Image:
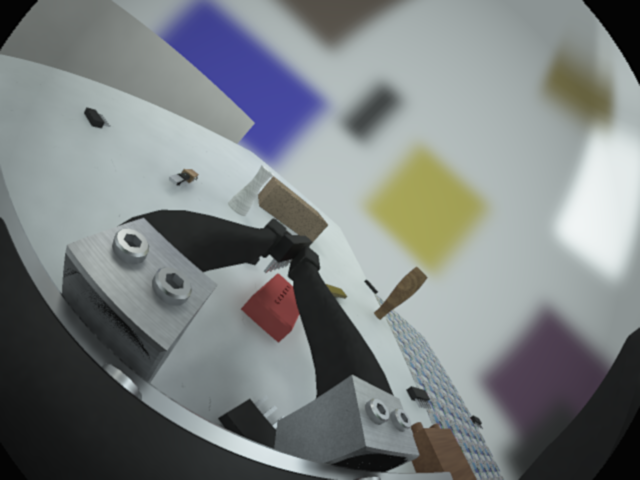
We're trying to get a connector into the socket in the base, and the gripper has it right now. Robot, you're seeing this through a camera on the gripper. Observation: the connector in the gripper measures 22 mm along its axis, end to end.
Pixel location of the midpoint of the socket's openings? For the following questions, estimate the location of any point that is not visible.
(283, 294)

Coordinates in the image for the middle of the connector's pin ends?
(276, 268)

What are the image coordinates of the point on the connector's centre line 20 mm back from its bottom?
(298, 240)

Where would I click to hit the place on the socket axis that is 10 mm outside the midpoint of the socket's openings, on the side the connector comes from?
(294, 282)

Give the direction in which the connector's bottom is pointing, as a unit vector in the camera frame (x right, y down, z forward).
[-0.63, 0.75, 0.21]

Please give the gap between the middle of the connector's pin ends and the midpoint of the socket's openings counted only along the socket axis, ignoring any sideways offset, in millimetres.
10.2 mm

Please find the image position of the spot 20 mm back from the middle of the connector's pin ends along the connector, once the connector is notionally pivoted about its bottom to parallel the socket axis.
(300, 241)

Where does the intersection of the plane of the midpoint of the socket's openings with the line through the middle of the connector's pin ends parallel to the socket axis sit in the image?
(264, 281)

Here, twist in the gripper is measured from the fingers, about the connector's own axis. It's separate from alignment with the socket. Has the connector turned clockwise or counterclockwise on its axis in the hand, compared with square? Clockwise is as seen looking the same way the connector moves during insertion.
Clockwise

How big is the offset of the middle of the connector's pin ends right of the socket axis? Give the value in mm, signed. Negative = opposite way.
-12.4

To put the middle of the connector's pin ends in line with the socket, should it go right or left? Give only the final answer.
Right

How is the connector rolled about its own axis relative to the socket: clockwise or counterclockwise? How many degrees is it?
Clockwise, 10°

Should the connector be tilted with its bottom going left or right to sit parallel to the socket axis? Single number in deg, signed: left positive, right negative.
2

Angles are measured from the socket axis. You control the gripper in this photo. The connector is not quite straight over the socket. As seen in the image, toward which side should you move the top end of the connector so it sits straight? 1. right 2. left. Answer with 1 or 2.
1

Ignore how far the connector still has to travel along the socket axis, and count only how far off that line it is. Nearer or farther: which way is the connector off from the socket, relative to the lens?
Nearer
